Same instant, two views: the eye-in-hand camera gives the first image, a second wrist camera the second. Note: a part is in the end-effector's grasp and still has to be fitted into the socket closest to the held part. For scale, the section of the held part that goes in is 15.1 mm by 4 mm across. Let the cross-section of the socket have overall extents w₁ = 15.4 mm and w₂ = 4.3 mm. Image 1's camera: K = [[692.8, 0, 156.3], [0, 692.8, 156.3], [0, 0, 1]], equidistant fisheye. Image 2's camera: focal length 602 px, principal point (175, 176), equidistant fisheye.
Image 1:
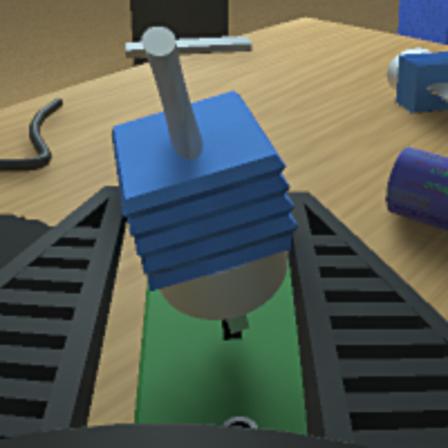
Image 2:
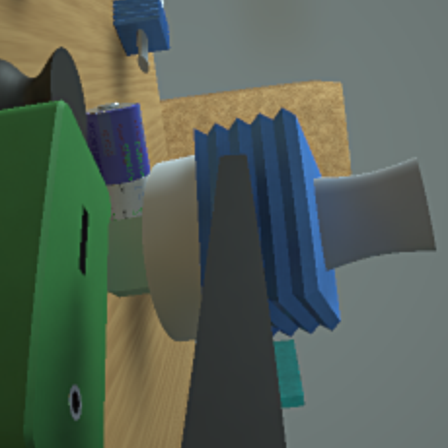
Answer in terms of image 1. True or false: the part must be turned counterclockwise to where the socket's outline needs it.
False
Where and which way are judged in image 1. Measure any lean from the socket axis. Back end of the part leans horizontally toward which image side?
Left
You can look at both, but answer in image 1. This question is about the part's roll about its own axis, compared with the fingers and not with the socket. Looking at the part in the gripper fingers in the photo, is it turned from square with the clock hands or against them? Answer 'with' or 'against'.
against
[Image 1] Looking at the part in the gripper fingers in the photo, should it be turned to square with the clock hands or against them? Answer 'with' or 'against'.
with
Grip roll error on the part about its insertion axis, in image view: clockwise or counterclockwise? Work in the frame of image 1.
counterclockwise
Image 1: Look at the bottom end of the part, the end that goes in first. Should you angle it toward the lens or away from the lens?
toward
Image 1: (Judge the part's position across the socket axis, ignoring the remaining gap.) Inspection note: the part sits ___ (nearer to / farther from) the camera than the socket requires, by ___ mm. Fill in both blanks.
Nearer to, 5.1 mm
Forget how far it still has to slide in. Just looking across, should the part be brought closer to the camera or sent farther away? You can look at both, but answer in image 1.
farther away
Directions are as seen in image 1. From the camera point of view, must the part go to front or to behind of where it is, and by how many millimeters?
To behind, 5.1 mm
